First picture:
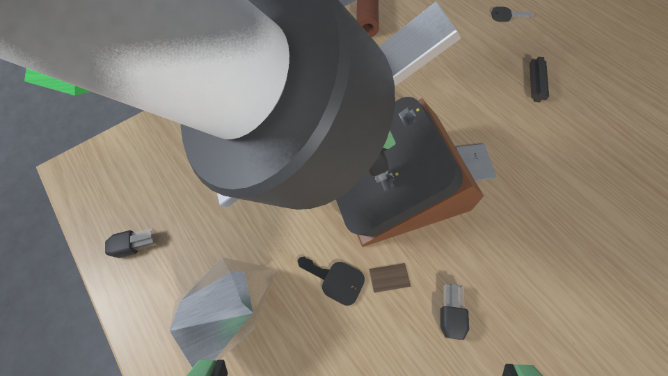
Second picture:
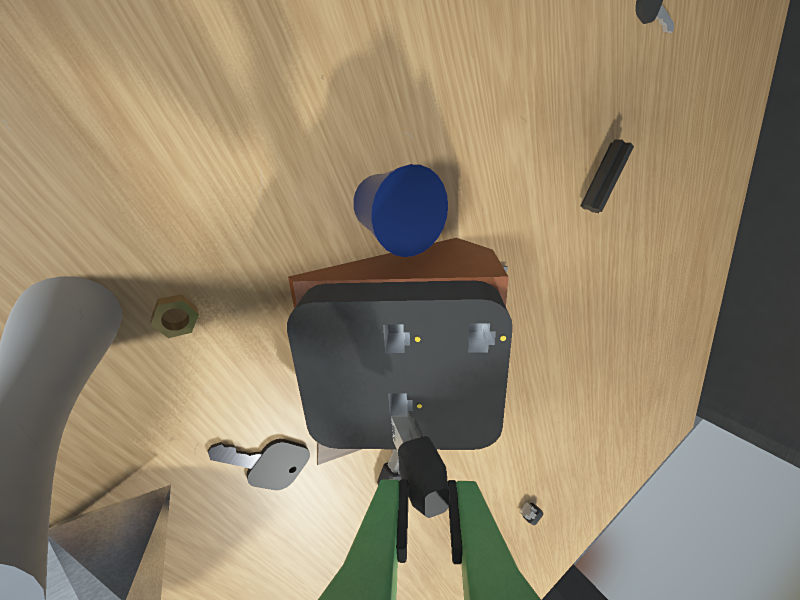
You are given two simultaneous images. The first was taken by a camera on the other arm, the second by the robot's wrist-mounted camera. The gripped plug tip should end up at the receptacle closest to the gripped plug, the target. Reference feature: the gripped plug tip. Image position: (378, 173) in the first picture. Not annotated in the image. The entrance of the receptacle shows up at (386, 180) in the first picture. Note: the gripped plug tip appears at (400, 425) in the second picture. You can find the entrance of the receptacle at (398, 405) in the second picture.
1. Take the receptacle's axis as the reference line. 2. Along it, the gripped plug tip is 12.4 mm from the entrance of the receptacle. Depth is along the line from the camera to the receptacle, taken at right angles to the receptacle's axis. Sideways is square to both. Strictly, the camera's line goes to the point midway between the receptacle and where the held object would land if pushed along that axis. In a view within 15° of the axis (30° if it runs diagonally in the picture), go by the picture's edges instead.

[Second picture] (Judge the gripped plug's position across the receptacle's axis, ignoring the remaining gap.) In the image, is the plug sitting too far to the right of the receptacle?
Yes
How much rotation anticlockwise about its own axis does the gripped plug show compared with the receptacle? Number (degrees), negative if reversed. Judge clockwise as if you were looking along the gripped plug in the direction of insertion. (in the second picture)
0.0
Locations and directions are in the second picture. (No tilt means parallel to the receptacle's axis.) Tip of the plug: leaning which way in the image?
Left
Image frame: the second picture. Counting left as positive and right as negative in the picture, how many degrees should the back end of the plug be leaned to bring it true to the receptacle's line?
21.6°
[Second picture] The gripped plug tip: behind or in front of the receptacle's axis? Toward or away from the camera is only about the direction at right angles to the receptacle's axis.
In front
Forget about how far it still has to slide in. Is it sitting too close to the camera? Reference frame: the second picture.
Yes
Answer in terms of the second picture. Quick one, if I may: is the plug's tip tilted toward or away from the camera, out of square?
Away
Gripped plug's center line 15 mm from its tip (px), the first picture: (375, 162)
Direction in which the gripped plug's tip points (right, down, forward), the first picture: [0.23, 0.38, 0.90]
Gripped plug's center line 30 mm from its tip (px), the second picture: (432, 493)
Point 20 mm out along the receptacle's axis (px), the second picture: (394, 444)
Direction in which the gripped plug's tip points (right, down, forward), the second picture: [-0.32, -0.39, 0.86]
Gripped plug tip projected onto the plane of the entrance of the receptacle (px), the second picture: (401, 402)
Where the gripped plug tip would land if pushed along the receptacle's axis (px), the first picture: (387, 177)
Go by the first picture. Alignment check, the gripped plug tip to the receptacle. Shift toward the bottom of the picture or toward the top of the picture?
Down
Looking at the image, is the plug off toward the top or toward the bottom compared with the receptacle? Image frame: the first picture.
It's off toward the top of the image.
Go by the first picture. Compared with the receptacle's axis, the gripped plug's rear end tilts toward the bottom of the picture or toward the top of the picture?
Up
